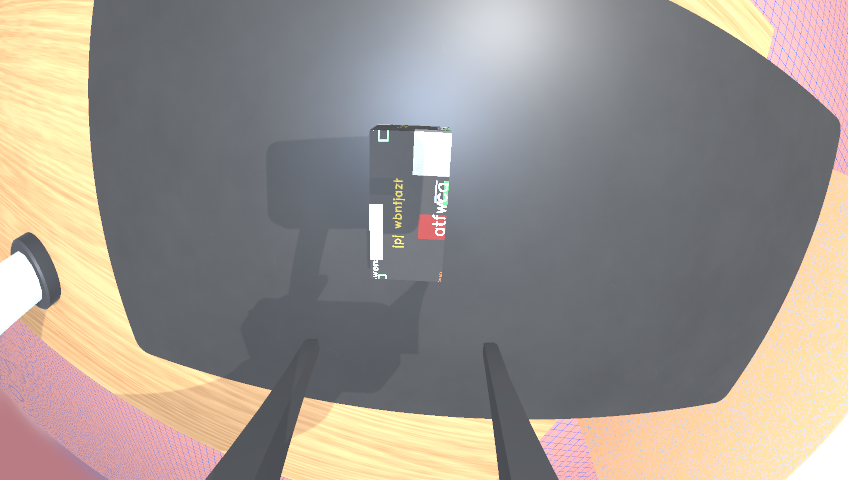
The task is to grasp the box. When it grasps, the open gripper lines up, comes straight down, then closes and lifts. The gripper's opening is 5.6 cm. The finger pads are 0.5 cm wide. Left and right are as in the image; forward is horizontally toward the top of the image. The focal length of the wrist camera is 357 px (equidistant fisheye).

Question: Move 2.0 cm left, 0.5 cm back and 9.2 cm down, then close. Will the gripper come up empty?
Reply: Yes.

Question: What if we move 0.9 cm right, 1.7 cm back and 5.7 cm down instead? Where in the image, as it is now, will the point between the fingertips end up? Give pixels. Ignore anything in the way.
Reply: (428, 298)

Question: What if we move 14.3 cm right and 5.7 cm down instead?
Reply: (669, 264)

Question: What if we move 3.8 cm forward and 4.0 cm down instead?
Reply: (404, 201)

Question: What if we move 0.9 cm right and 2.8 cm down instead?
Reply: (426, 301)

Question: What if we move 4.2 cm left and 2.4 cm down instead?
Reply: (302, 303)

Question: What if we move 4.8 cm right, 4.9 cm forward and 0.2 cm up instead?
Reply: (568, 212)

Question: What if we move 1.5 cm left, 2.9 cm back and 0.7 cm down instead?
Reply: (366, 389)
